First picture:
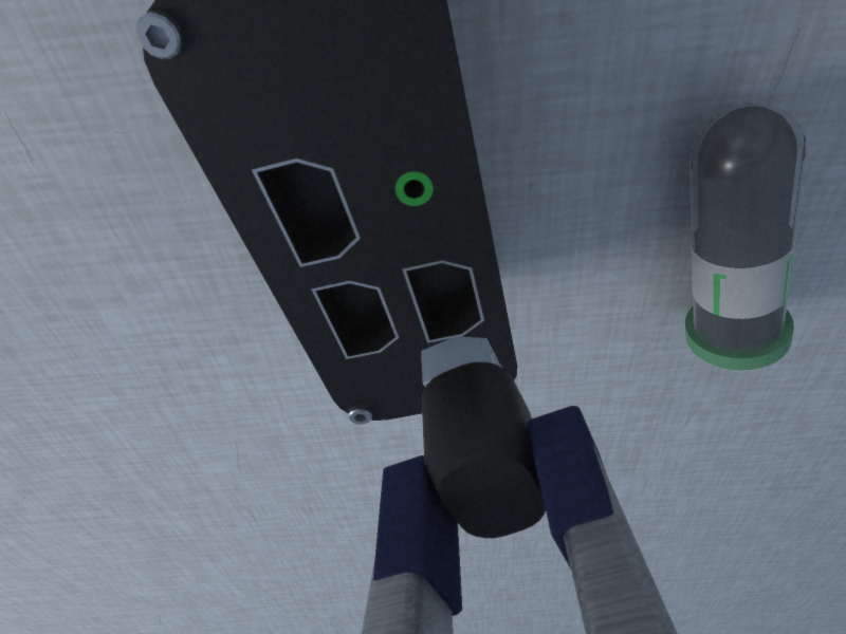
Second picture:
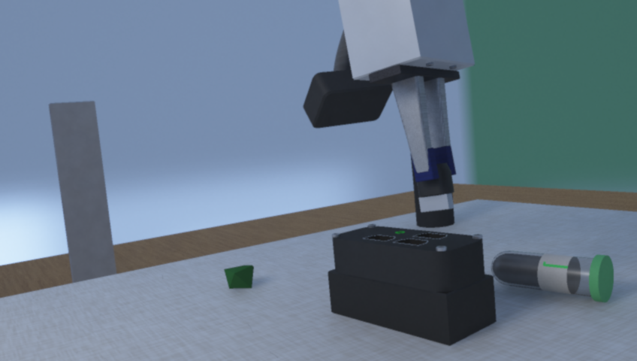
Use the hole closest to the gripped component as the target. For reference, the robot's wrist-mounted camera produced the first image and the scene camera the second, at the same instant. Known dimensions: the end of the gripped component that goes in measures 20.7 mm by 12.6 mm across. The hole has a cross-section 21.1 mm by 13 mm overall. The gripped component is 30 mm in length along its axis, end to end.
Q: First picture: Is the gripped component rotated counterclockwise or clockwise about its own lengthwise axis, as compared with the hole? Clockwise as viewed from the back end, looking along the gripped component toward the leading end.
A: Counterclockwise
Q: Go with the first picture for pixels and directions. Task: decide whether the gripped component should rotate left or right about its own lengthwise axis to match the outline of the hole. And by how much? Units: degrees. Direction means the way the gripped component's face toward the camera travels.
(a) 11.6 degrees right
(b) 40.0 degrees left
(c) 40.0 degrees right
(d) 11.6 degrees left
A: a
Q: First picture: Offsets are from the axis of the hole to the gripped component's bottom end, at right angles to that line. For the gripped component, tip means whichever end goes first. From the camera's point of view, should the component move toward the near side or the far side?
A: Toward the near side.
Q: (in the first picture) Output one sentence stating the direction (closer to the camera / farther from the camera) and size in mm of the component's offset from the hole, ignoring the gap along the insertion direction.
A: The component is 5.3 mm farther from the camera.
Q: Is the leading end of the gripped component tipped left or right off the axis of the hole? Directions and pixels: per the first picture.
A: Left
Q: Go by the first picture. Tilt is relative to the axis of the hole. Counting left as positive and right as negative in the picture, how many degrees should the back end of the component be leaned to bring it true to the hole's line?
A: 1.5°
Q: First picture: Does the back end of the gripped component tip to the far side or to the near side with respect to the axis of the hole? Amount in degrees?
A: Near side, 8.1 degrees
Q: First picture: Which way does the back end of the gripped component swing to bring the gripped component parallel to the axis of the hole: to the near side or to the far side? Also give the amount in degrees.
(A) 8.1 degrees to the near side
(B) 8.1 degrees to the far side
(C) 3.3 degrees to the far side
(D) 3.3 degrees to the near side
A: B
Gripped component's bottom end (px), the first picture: [471, 375]
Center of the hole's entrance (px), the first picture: [446, 301]
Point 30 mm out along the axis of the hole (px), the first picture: [456, 408]
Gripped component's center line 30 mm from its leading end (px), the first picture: [493, 498]
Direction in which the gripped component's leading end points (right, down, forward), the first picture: [-0.04, -0.54, 0.84]
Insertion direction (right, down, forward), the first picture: [-0.03, -0.65, 0.76]
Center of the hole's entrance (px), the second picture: [431, 235]
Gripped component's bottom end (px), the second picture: [439, 209]
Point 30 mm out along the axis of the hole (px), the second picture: [428, 192]
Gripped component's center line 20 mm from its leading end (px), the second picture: [434, 180]
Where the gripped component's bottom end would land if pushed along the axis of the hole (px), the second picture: [440, 235]
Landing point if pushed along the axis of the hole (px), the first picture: [463, 317]
